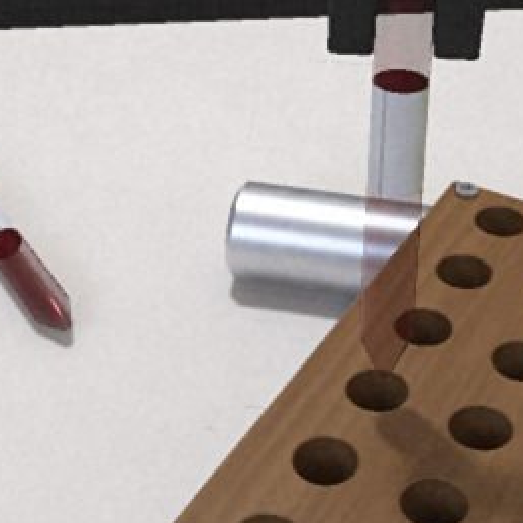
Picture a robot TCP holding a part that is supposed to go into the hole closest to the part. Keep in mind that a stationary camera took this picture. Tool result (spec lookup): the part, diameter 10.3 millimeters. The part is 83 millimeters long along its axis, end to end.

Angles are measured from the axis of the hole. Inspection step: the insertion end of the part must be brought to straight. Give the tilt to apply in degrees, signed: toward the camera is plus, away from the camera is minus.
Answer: -4°
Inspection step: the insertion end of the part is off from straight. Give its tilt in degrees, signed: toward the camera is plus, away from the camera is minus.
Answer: 4°
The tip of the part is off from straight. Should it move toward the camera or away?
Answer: away
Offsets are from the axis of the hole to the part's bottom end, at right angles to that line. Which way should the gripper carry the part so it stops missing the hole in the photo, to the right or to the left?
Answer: It should carry it to the left.
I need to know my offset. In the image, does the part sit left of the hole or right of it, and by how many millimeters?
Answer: Right of it, 1 mm
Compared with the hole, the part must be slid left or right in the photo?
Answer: Left
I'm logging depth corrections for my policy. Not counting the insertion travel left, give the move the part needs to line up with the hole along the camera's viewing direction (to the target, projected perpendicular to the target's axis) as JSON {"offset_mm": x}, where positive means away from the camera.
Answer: {"offset_mm": 5}
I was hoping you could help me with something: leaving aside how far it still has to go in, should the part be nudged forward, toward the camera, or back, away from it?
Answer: back
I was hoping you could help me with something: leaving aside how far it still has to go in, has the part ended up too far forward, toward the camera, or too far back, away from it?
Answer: forward
